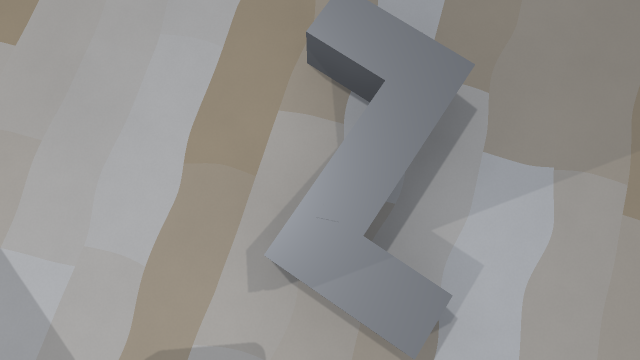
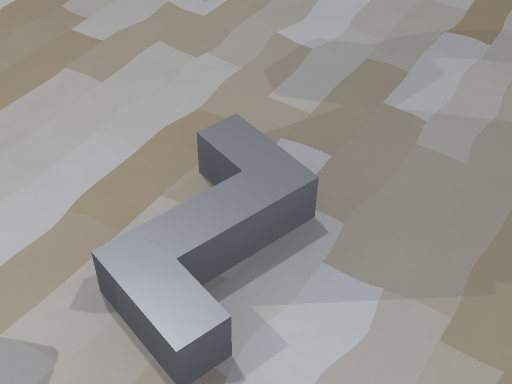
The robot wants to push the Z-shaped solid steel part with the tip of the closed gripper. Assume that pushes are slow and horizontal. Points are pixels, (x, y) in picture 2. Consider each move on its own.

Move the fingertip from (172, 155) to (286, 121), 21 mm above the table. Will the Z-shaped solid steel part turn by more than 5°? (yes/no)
yes

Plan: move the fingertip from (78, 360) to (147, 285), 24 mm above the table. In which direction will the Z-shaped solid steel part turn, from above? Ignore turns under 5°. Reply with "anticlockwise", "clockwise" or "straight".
straight

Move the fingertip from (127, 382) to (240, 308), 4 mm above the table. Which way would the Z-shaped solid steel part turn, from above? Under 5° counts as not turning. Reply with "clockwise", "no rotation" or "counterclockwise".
counterclockwise

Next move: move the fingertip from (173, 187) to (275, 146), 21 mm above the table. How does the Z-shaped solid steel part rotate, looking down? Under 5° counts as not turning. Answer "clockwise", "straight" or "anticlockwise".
clockwise

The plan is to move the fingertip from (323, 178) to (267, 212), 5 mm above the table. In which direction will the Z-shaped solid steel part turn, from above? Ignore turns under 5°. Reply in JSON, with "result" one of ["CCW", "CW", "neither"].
{"result": "neither"}

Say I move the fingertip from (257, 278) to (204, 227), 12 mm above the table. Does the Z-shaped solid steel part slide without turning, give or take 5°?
Yes

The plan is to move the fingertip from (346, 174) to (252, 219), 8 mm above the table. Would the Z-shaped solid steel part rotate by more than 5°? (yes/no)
no

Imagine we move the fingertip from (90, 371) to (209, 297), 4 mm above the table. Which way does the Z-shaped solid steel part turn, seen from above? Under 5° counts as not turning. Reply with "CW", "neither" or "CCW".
CCW

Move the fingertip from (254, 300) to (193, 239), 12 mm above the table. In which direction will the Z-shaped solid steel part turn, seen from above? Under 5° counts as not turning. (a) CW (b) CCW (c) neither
a

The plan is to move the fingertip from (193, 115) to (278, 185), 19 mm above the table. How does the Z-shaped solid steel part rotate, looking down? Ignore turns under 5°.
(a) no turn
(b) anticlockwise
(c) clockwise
c

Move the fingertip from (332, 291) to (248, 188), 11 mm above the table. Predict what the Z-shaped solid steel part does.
It slides, and turns counterclockwise by about 25° (seen from above).

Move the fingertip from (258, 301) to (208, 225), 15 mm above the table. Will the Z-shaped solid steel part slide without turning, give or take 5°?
Yes.
